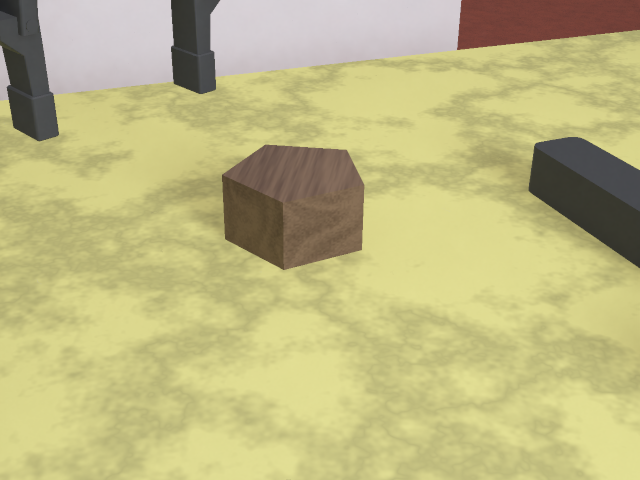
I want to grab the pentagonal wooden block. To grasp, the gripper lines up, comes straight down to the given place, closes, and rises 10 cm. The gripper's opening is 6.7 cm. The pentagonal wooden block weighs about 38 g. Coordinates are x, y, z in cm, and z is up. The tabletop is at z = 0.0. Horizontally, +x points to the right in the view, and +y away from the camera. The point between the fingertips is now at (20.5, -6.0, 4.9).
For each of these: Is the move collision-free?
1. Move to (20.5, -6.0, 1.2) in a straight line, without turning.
Yes.
